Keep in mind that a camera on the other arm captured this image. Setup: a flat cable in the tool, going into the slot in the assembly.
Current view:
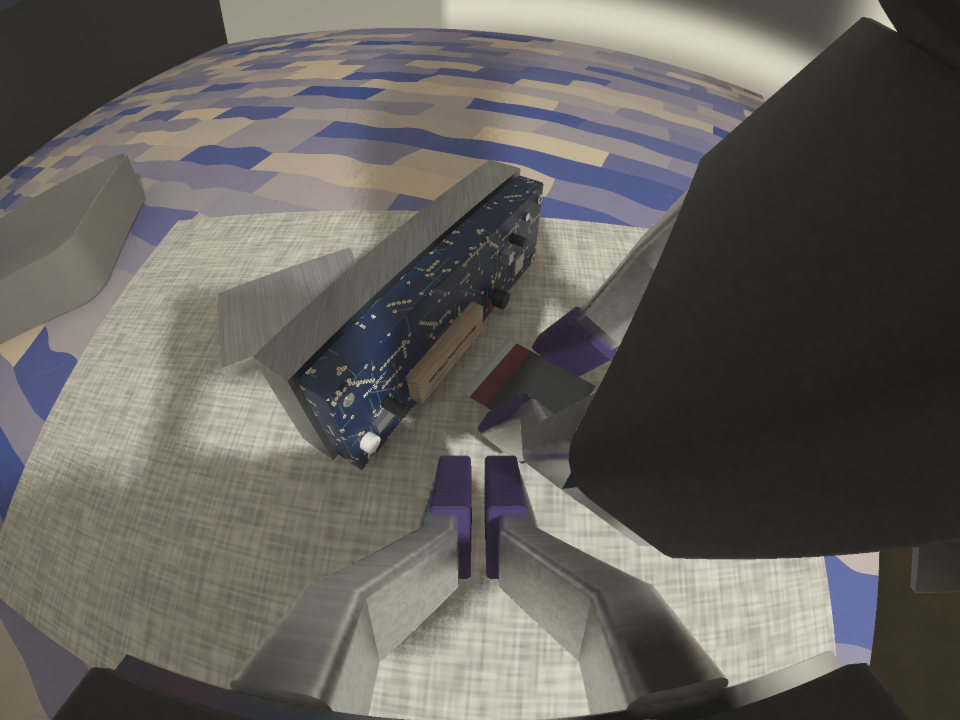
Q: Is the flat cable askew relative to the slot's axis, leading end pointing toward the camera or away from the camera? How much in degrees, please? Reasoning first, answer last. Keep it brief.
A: If it were straight, the flat cable would be seen about 73° from end-on
It's seen about 70° from end-on
Its tail end leans 73 - 70 = 3° toward the camera, so its leading end points away from the camera
Final answer: 3° away
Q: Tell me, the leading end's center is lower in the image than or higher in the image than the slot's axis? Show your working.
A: Leading end at [484, 363], slot at [453, 353]
Gap along the axis ≈ 13.2 mm
Pushed straight in, it lands at [452, 348]
Its miss has a component of 4.7 px up in the image
Scale that way ≈ 2.79 px/mm
Offset = 4.7 / 2.79 = 1.7 mm
Final answer: Higher
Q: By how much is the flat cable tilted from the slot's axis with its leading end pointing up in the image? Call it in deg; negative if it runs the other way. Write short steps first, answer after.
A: Leading end at [484, 363]
30 mm back along its center line: [560, 406]
If it were straight, that would be at [563, 401]
The difference has a component of 5.6 px down in the image
At about 3.05 px/mm, that's 5.6 / 3.05 = 1.8 mm
Its tail end leans asin(1.8 / 30) = 3° that way, so its leading end points up in the image
Final answer: 3
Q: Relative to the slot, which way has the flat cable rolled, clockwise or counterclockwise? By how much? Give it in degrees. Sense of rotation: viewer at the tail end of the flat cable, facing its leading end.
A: 1° clockwise
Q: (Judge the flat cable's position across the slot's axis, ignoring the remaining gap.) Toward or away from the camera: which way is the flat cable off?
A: Toward the camera
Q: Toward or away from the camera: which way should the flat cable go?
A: Away from the camera
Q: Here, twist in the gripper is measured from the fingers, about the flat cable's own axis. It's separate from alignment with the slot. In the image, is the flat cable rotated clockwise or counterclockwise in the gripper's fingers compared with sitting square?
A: clockwise
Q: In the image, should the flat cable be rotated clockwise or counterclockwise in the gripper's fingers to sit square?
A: counterclockwise
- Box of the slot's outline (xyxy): [429, 325, 475, 383]
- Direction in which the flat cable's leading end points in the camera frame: [-0.82, -0.46, 0.35]
